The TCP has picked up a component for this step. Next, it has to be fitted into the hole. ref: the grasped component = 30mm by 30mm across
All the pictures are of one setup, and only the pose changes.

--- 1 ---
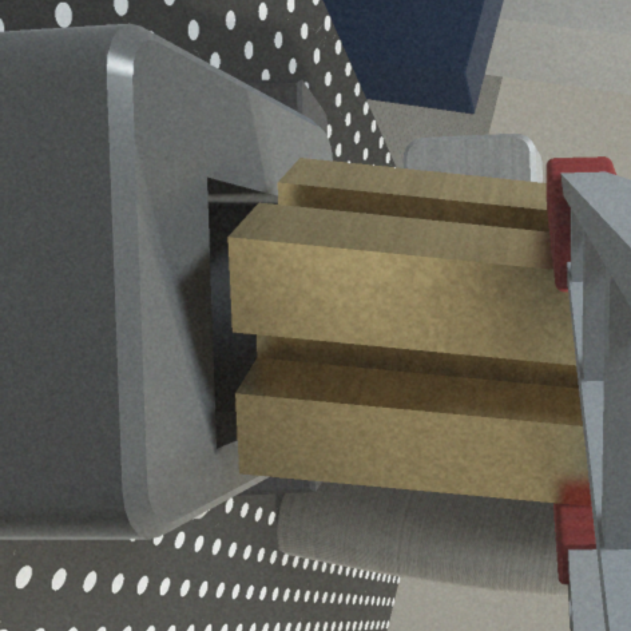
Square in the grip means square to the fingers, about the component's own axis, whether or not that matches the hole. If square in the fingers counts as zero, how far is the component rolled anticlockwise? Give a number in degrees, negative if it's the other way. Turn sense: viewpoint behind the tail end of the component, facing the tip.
0
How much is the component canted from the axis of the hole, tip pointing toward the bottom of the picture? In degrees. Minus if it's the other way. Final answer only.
-7
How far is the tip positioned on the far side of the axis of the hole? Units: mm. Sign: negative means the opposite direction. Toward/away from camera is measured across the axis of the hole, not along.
-7.1
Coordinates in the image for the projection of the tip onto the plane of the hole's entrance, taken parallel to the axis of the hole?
(243, 306)

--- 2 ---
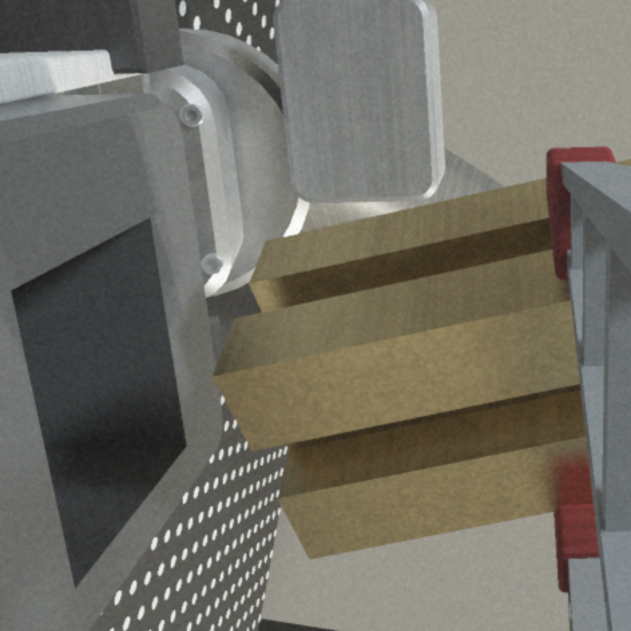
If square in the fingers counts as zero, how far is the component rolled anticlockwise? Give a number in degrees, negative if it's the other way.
8
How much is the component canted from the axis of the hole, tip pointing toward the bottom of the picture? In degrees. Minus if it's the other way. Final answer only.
10
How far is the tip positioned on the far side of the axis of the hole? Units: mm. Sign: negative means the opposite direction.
15.0
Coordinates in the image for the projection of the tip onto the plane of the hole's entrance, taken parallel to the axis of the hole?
(169, 397)

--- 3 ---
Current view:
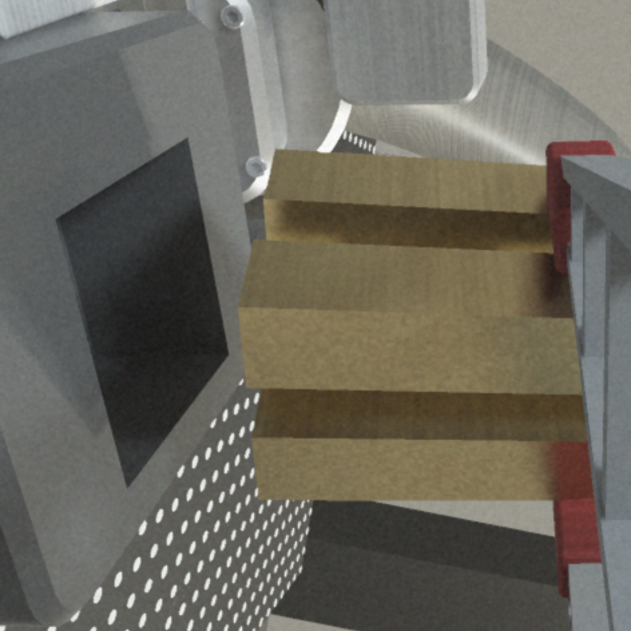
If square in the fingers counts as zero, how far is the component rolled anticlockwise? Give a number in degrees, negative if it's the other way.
16
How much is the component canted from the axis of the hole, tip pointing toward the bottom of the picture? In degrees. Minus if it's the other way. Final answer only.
-2
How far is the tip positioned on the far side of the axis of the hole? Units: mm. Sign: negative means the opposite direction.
1.0
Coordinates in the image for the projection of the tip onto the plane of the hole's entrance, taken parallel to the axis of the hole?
(163, 321)

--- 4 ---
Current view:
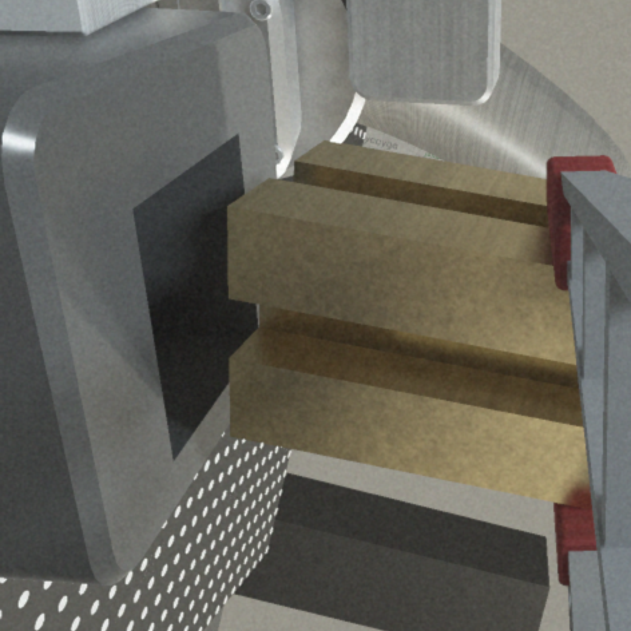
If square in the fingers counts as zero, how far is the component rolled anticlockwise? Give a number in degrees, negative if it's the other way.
-1
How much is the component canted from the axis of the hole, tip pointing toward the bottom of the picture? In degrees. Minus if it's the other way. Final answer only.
-7
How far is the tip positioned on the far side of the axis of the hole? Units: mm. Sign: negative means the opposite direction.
2.8
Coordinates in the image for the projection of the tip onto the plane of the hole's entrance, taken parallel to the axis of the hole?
(217, 275)

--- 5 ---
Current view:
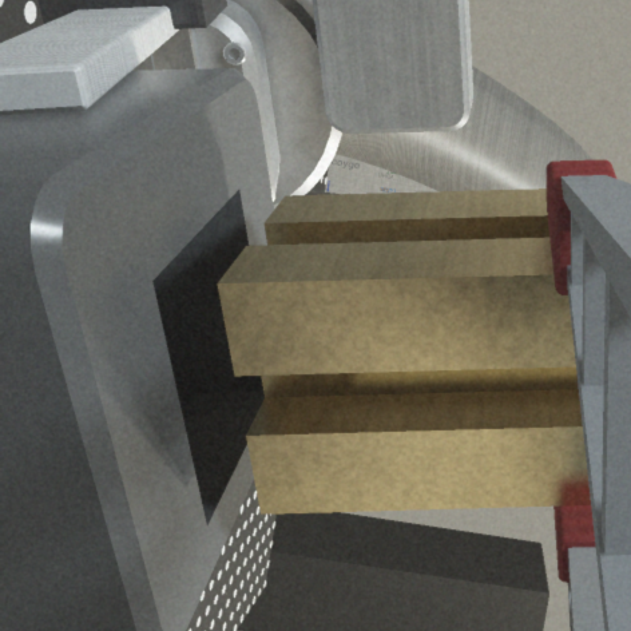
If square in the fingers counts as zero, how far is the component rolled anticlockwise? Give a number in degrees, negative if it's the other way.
0
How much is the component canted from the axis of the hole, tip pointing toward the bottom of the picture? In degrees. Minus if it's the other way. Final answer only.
0
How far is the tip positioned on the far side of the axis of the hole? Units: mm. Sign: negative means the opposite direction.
0.0
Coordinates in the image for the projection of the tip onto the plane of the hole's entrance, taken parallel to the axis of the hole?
(224, 346)
